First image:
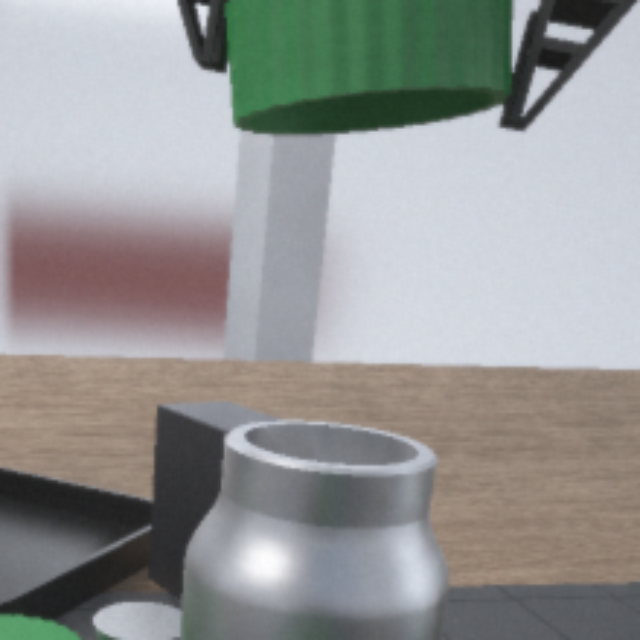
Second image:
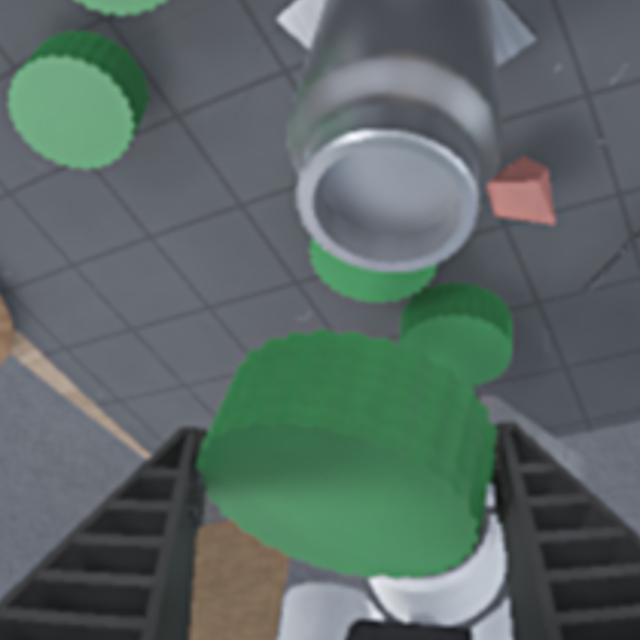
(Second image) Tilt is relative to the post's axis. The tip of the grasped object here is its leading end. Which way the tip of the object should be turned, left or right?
It should be turned to the left.
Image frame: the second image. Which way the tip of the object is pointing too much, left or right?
It points too much to the right.
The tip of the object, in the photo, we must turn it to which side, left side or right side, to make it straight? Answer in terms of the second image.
left
